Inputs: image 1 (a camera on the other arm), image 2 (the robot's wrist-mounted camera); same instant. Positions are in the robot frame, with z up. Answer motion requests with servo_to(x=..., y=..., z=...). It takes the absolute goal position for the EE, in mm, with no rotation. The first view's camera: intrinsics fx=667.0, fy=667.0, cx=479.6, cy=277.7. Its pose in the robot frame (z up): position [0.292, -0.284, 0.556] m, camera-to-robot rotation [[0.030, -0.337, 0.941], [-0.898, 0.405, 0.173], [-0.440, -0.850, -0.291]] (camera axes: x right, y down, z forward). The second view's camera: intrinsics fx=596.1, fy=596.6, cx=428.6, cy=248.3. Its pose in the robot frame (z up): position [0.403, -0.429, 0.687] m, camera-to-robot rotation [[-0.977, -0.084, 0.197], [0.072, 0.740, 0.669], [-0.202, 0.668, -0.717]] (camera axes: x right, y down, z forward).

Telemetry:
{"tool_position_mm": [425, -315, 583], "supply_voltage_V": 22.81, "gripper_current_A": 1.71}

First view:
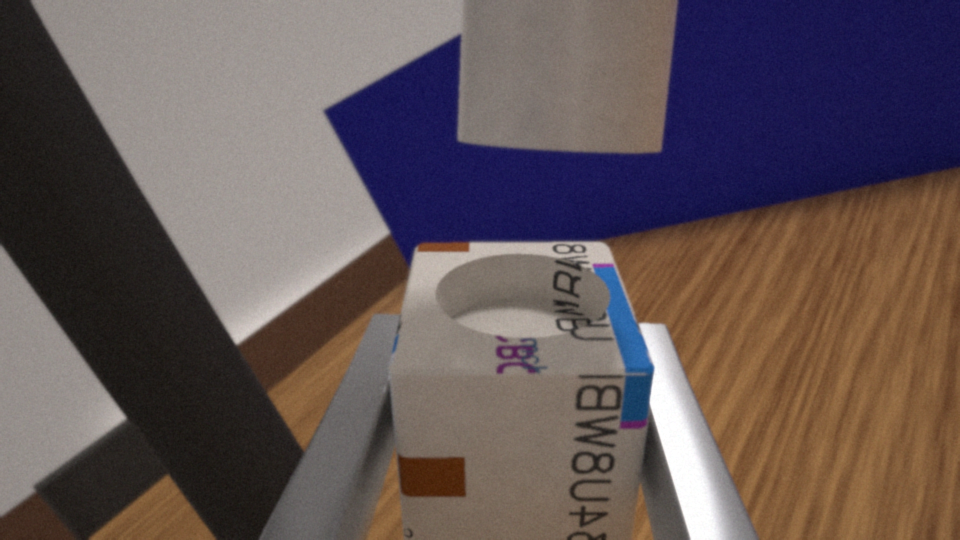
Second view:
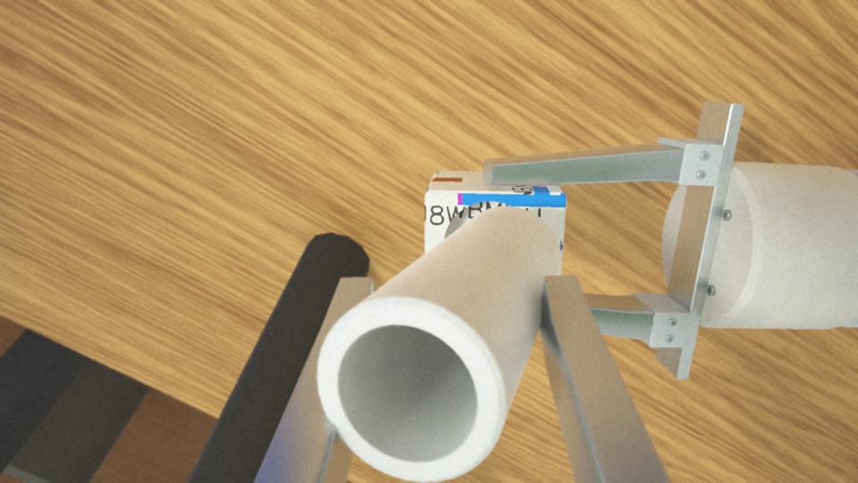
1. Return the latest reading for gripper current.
1.71 A
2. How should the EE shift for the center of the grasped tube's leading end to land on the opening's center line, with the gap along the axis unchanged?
servo_to(x=430, y=-310, z=586)
